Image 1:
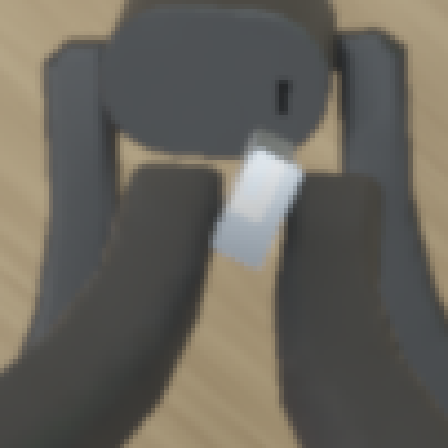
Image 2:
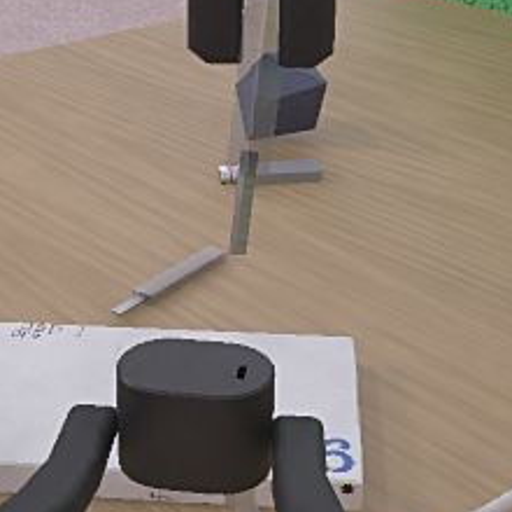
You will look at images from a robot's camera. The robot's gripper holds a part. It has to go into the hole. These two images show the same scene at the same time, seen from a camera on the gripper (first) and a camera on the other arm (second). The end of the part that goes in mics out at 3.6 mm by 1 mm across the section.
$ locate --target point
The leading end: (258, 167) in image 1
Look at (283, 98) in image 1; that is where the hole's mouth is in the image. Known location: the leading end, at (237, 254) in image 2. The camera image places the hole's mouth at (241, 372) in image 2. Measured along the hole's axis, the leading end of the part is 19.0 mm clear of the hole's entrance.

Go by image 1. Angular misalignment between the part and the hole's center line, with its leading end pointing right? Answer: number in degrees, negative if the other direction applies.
-1

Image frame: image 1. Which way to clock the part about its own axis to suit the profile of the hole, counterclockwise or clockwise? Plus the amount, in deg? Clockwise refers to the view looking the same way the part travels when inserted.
Unclear from this view: probably between 12° counterclockwise and 45° counterclockwise. A closer look or another angle would help.

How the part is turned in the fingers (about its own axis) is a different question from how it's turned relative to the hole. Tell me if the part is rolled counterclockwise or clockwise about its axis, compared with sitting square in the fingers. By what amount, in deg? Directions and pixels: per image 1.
Hard to tell from this view: probably between 28° clockwise and 4° counterclockwise. I'd look again from closer, or from another side.

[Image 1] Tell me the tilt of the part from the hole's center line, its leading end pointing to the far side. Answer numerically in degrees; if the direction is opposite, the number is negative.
21

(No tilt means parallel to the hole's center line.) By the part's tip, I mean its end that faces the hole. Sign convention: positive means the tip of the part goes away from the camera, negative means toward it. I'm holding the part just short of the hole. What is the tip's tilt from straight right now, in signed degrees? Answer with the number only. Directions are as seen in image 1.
21

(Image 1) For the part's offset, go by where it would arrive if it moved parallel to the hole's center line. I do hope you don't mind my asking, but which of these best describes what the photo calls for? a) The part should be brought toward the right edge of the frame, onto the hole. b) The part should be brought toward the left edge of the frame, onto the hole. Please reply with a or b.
a
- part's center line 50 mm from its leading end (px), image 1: (257, 207)
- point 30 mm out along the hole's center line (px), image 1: (259, 224)
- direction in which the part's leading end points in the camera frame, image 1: [-0.02, 0.16, 0.99]
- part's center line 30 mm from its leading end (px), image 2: (262, 45)
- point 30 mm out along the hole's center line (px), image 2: (245, 184)
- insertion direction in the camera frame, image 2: [-0.01, 0.93, 0.36]
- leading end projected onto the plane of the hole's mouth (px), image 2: (235, 370)
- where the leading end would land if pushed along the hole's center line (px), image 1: (273, 92)
